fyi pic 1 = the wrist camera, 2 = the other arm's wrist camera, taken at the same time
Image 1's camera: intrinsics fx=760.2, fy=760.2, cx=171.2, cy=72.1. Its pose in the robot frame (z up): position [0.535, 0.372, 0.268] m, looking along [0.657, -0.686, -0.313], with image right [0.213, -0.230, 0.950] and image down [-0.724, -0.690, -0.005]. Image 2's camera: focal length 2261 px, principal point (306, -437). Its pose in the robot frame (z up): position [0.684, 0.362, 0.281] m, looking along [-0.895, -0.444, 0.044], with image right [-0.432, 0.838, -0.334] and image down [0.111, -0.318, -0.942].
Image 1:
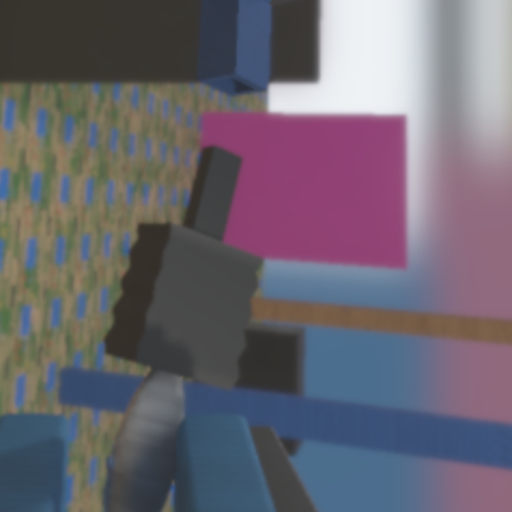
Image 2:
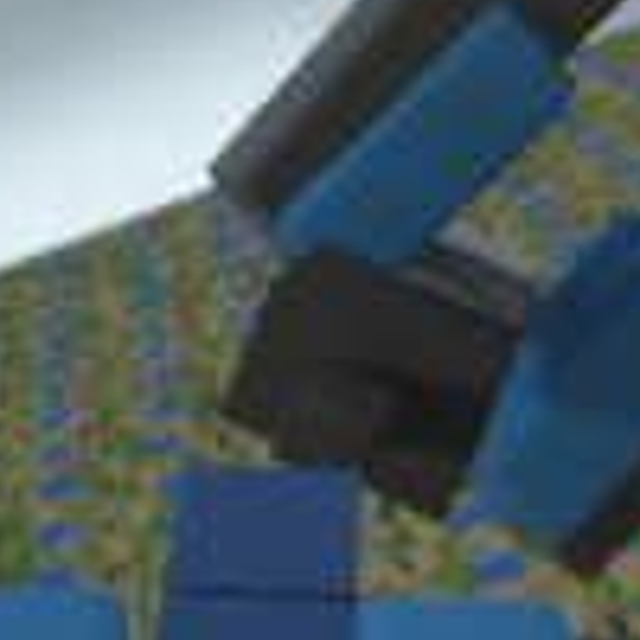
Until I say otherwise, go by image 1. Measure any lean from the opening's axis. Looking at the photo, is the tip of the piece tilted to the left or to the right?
To the right.
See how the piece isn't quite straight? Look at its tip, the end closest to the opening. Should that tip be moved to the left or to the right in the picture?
Left
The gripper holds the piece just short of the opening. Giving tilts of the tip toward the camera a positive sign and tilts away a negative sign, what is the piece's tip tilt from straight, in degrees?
-3°
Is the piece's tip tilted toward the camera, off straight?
No.
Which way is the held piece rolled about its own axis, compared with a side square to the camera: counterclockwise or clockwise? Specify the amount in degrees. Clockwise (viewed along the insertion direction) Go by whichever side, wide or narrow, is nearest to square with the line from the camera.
Unclear from this view: probably between 54° clockwise and 27° clockwise. I'd look again from closer, or from another side.
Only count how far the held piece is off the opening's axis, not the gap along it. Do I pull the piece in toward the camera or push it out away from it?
Push it out away from the camera, 2 mm.
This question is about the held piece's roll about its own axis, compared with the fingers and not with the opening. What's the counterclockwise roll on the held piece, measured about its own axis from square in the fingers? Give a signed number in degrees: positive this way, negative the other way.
-29
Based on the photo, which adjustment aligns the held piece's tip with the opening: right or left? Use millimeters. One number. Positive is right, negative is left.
+1
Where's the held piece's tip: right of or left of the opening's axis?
Left
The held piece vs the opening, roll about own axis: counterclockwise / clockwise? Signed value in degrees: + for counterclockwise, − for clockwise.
+20
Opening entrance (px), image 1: (233, 85)
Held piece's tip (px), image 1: (223, 152)
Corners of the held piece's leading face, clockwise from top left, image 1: (202, 146), (214, 144), (244, 157), (230, 159)
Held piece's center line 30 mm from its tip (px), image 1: (156, 412)
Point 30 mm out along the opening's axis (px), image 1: (223, 335)
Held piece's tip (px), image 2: (319, 452)
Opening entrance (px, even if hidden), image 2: (273, 533)
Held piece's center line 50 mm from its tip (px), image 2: (449, 271)
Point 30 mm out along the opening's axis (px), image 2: (299, 309)
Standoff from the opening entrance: 9 mm
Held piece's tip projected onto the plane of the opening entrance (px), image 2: (313, 532)
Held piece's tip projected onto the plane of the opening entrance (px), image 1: (226, 81)
